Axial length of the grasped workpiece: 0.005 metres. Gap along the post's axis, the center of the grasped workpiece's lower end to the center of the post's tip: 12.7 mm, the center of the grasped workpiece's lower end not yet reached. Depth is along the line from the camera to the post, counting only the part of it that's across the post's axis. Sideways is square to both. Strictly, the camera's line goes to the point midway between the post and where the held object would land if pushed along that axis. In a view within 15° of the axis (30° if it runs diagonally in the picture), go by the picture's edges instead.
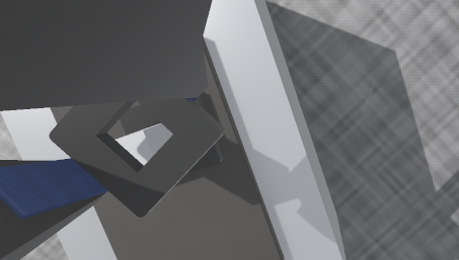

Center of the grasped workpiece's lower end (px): (143, 132)
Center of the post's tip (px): (131, 156)
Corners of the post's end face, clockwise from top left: (103, 143), (142, 130), (159, 170), (120, 182)
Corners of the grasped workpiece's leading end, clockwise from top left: (137, 46), (227, 130), (149, 212), (60, 133)
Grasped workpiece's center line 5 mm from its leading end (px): (134, 134)
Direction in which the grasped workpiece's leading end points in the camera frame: [0.00, -0.13, 0.99]
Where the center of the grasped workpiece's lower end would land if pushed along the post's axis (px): (162, 124)
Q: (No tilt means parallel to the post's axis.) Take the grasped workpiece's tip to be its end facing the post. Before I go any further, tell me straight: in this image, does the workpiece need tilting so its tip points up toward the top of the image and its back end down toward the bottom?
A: Yes
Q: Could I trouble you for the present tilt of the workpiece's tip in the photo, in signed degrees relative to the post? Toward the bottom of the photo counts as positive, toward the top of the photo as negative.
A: +2°
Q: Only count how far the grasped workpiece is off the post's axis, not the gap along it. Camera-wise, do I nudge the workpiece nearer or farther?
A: farther
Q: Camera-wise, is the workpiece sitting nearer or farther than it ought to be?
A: nearer
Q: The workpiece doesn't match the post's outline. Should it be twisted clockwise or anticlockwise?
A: clockwise
